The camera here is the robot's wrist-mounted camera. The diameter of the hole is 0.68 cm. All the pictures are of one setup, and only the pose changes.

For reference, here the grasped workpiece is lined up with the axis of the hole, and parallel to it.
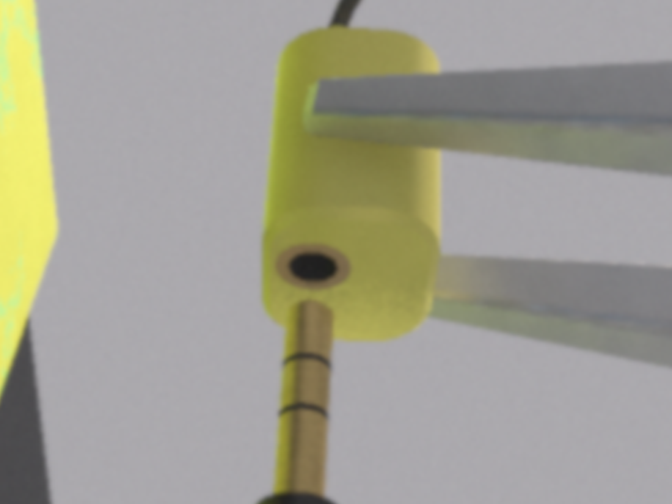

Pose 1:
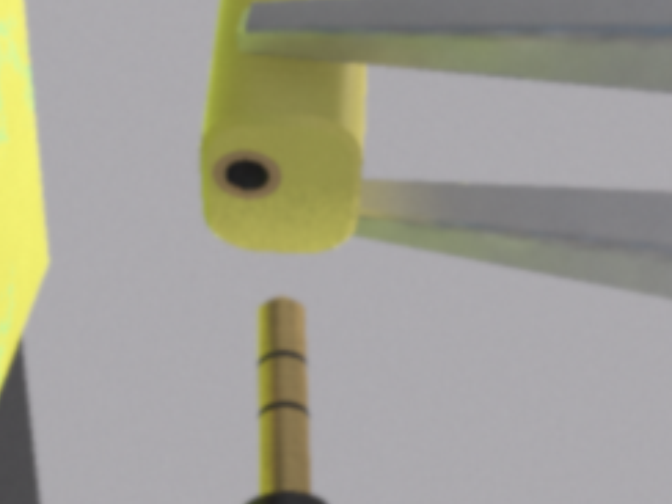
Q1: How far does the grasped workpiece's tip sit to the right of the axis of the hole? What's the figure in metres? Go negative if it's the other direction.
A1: +0.006
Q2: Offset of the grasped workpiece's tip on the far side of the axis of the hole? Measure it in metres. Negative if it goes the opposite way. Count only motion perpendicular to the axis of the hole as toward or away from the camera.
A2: -0.006
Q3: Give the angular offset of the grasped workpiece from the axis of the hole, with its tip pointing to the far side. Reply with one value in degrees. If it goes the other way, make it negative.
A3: -2.7
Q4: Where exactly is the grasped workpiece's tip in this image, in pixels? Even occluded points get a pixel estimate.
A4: [281, 306]
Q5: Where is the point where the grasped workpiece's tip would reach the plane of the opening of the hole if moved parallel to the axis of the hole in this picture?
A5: [293, 152]

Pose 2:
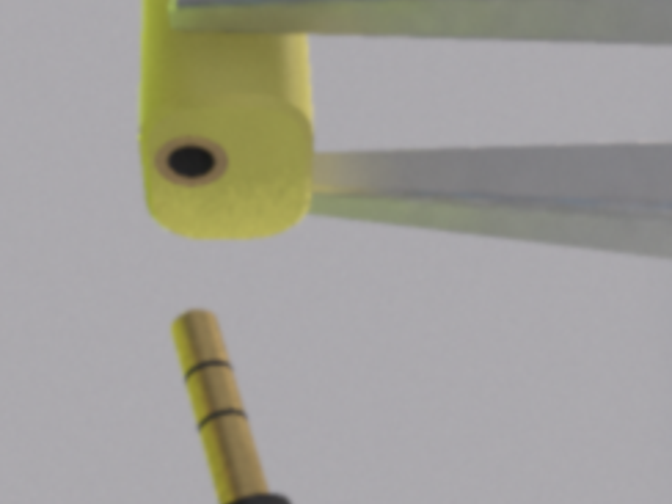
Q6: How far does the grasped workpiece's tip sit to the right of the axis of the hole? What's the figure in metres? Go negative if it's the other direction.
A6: 0.000
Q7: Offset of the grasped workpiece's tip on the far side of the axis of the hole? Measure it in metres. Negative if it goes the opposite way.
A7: +0.005
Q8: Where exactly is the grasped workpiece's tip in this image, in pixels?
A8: [192, 319]
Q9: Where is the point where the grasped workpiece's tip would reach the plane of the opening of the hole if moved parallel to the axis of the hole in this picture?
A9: [191, 186]

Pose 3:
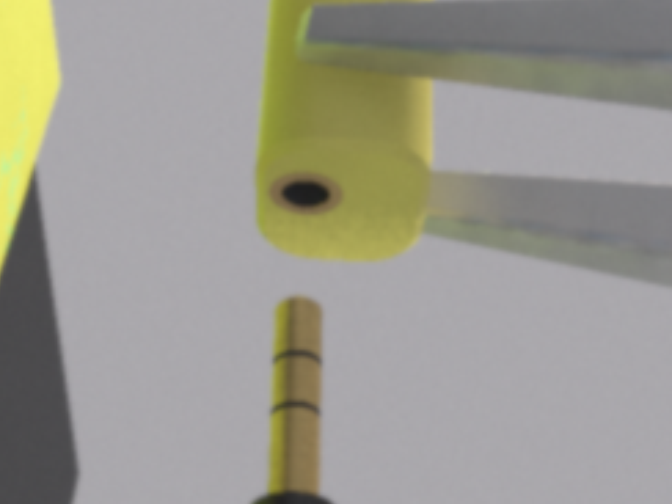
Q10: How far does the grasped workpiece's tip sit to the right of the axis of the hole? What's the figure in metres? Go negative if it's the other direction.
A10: 0.000
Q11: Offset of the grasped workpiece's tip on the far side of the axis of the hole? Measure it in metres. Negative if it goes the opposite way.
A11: 0.000
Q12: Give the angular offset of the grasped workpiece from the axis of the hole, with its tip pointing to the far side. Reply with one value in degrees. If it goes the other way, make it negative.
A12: +5.7
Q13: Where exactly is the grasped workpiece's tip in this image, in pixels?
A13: [298, 305]
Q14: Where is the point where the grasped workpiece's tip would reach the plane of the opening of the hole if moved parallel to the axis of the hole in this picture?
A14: [306, 193]

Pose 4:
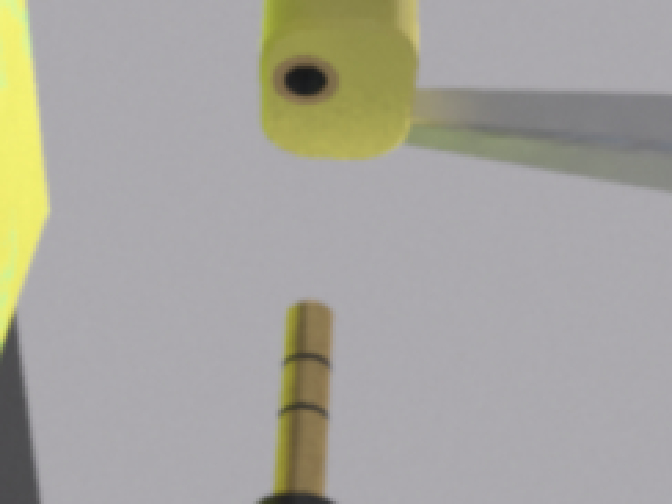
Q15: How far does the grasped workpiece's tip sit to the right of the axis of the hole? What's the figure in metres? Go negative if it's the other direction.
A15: +0.002
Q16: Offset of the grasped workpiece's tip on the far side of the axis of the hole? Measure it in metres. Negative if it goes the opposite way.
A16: -0.002
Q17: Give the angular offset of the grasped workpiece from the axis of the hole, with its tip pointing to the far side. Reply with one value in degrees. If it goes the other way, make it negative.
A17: -0.3
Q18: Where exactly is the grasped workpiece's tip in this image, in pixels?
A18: [310, 309]
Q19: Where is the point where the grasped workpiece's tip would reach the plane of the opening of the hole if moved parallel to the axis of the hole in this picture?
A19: [320, 69]

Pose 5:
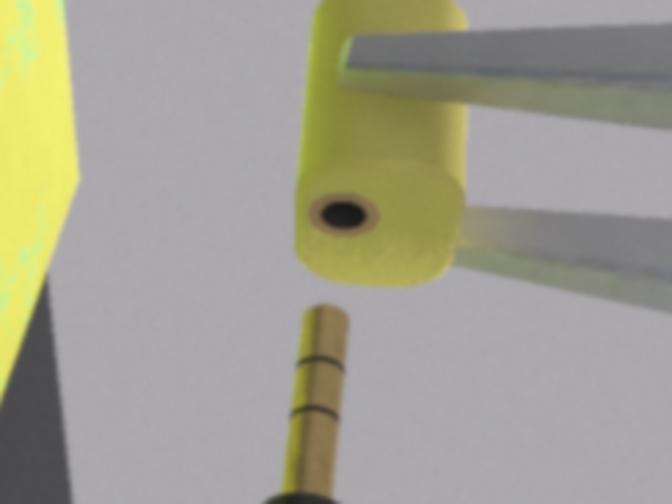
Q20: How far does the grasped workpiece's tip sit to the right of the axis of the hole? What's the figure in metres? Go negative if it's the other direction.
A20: -0.001
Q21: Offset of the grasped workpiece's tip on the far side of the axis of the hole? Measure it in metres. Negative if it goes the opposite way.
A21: -0.004
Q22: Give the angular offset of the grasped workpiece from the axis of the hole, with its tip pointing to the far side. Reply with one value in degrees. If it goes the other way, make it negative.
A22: +2.9
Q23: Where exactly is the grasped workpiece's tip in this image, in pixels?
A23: [326, 313]
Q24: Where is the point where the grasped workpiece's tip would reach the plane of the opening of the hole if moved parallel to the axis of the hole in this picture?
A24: [335, 198]

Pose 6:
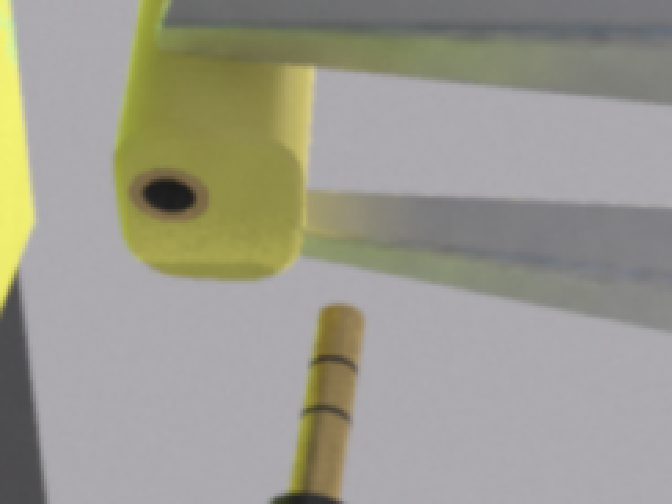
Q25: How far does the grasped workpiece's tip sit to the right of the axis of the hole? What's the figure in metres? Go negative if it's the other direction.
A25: +0.023
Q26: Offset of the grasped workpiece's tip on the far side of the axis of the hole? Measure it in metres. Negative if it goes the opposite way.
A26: +0.013
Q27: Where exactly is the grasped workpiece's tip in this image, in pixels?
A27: [342, 312]
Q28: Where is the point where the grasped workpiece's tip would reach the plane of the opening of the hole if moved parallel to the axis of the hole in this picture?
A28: [344, 276]

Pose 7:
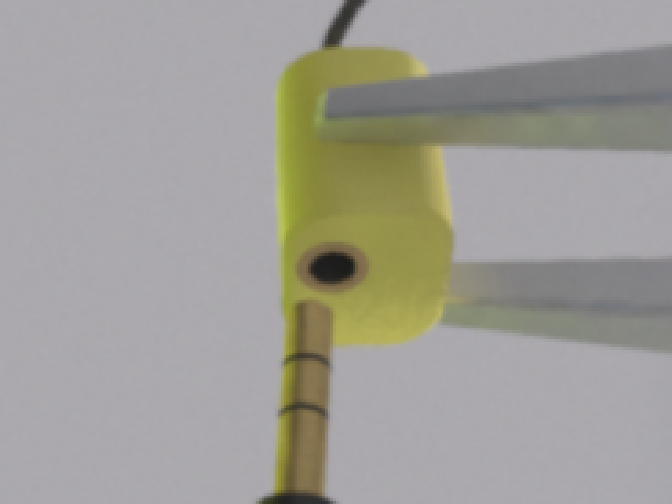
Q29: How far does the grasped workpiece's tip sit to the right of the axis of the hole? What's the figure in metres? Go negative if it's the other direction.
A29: -0.003
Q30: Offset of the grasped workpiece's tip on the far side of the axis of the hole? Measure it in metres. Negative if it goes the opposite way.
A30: -0.004
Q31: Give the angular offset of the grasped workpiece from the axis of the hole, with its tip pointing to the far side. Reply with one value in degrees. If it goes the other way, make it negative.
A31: -5.4
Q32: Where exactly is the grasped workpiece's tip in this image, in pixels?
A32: [310, 309]
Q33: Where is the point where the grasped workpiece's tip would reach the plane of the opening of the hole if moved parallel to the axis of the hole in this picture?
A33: [306, 248]
